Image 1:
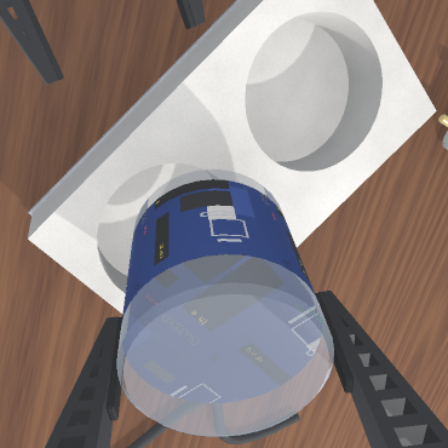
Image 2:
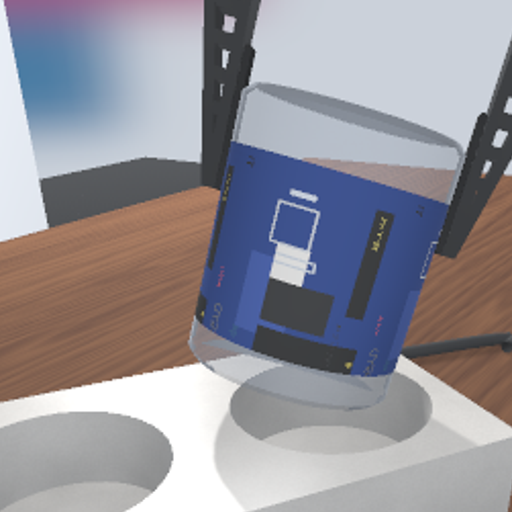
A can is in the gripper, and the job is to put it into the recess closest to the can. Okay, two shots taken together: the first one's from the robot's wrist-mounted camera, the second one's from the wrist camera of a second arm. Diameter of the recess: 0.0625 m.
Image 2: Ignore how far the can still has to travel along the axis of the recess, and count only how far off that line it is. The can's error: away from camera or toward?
Away from the camera.

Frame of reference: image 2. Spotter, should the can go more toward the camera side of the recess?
Yes

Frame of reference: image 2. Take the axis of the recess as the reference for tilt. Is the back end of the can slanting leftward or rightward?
It slants rightward.

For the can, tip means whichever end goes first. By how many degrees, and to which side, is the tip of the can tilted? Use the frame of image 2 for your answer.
16° to the left

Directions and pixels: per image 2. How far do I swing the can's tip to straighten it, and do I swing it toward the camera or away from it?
10°, away from the camera

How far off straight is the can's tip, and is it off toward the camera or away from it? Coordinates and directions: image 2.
10°, toward the camera

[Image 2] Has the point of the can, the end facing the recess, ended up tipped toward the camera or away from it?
Toward the camera

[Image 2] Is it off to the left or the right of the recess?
left

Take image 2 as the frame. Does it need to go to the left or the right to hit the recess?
right

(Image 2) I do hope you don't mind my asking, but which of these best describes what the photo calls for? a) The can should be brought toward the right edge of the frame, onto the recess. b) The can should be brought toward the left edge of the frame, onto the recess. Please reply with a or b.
a
